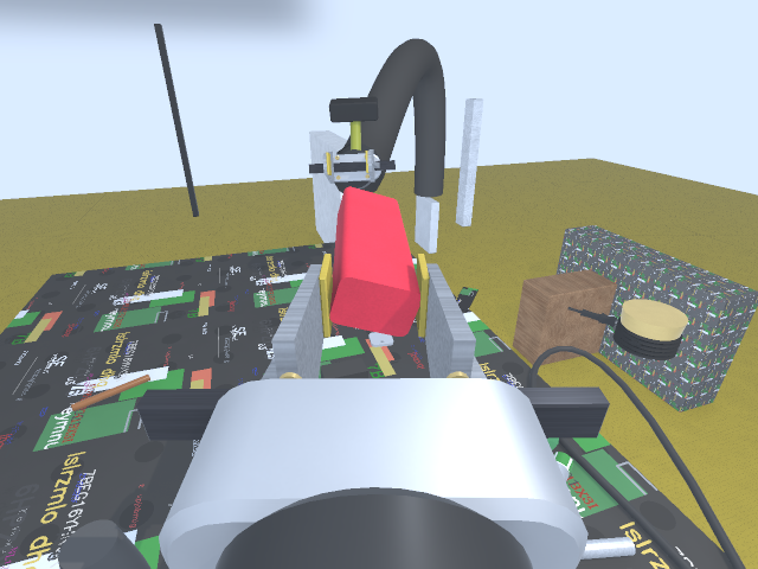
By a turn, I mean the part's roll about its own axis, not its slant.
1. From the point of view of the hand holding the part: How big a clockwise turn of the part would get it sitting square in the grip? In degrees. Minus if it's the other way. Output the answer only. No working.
-17

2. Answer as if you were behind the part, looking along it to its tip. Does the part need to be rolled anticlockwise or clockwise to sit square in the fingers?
anticlockwise

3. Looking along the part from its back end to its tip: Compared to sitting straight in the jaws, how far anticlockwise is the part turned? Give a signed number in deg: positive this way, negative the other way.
-17
